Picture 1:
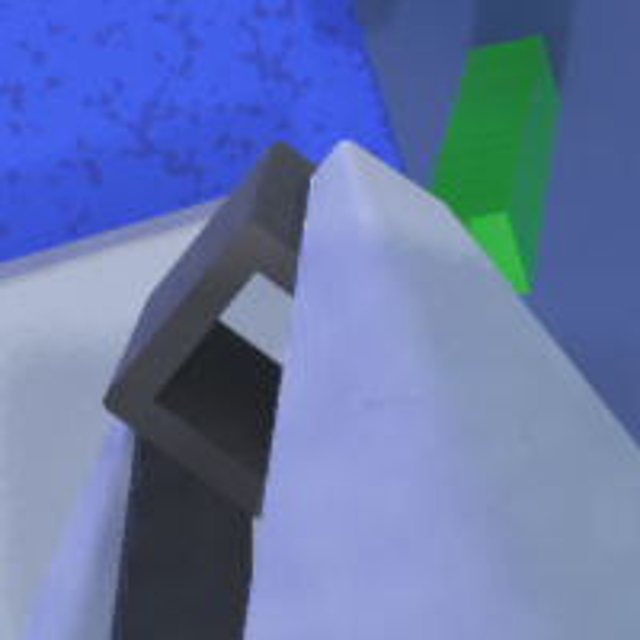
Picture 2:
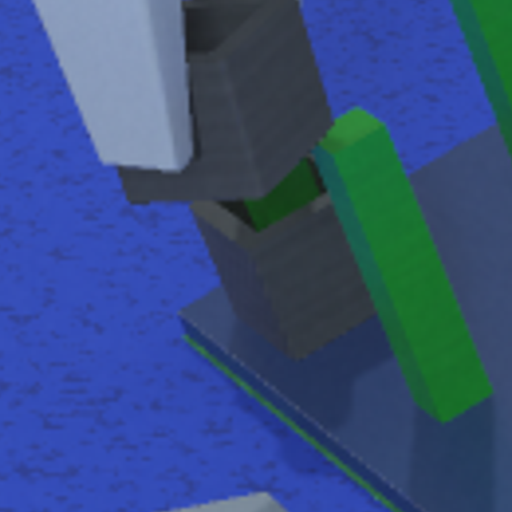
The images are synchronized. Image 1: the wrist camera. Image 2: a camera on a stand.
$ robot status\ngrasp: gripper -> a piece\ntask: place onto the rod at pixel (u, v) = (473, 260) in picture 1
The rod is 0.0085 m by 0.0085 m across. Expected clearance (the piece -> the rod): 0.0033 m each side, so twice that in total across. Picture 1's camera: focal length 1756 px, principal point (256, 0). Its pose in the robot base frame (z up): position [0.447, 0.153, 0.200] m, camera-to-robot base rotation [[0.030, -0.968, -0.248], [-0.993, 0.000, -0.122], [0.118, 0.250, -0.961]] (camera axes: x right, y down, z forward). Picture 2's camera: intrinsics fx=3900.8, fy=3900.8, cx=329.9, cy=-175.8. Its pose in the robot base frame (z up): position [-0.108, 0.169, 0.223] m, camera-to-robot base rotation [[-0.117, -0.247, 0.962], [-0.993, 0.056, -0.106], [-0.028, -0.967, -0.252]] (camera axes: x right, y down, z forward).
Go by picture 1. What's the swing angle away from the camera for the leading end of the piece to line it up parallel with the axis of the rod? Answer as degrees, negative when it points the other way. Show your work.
If it were straight, the piece would be seen about 32° from end-on
It's seen about 26° from end-on
Its back end leans 32 - 26 = 6° closer to the camera, so its leading end points farther from the camera
Answer: -6
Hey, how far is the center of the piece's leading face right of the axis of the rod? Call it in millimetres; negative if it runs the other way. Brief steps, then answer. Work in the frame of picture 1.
Leading end at (301, 288), rod at (473, 260)
Gap along the axis ≈ 3.2 mm
Pushed straight on, it lands at (308, 272)
Its miss has a component of 154.3 px left
Scale that way ≈ 10.72 px/mm
Offset = 154.3 / 10.72 = 14.4 mm
Answer: -14.4
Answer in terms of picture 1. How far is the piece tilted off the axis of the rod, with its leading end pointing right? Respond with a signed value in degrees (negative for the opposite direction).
-4
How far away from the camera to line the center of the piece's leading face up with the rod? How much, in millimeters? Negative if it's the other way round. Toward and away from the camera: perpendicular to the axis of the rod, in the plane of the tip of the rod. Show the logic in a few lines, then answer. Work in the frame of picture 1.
Picture 1: leading end at (301, 288), rod at (473, 260)
Picture 2: leading end at (232, 164), rod at (345, 130)
Let g be the gap along the axis, d the offset away from picture 1's camera, and s the offset to the right in picture 1
s ≈ -14.4 mm
In picture 1 it looks 6.3 mm out along the axis: 0.49 g + 0.87 d + 0.08 s = 6.3
In picture 2 it looks 1.5 mm out along the axis: 0.89 g - 0.43 d - 0.11 s = 1.5
Solving: g = 3.2 mm, d = 6.8 mm
Answer: -6.8
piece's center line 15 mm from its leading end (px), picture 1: (283, 363)
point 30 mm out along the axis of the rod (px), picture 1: (431, 447)
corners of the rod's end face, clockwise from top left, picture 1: (417, 228), (506, 212), (529, 293), (441, 307)
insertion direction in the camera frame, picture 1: [0.22, -0.34, 0.91]
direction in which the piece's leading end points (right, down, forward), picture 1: [0.13, -0.27, 0.96]
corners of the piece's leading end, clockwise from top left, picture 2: (124, 206), (201, 131), (338, 124), (264, 199)
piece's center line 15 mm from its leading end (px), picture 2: (200, 62)
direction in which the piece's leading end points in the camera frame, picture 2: [0.27, 0.92, 0.29]
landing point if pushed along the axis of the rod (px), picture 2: (240, 184)
